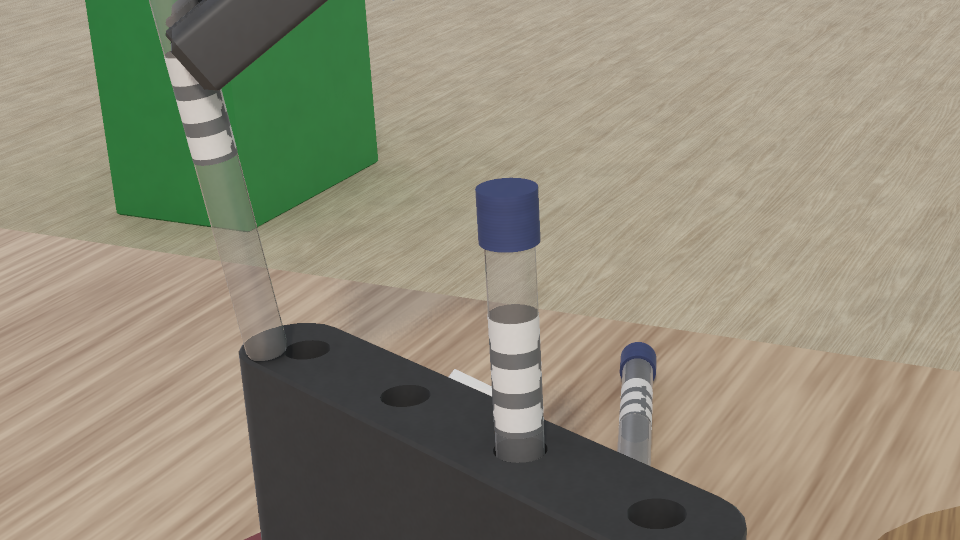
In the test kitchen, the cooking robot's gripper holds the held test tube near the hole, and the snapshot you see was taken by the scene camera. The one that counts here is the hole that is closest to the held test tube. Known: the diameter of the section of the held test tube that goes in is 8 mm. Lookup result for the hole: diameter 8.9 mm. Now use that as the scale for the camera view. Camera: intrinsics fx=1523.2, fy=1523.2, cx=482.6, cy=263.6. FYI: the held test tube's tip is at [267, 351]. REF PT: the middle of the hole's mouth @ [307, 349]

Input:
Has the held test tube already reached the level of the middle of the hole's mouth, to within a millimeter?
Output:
Yes
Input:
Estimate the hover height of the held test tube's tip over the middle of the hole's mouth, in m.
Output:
0.0006
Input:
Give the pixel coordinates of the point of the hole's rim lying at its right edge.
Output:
[330, 347]
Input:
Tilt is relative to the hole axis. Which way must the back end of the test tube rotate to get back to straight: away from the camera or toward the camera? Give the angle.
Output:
Away from the camera, 2°
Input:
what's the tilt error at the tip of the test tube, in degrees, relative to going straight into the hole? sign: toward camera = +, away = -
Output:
-2°
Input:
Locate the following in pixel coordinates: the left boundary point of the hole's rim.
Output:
[283, 352]
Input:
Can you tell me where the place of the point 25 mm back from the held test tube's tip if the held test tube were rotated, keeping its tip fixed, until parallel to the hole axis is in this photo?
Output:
[253, 228]
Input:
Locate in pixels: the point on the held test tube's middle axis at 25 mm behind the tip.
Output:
[235, 232]
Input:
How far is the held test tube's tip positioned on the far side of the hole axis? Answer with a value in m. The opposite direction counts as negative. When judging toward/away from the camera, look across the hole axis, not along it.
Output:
-0.0003
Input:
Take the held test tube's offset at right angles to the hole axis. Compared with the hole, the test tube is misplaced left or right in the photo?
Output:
Left
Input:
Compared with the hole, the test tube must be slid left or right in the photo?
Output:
Right
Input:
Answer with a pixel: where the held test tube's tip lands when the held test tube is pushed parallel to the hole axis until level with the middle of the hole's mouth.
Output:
[268, 354]
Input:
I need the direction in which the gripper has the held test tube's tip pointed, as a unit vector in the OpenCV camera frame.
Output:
[0.18, 0.90, 0.40]
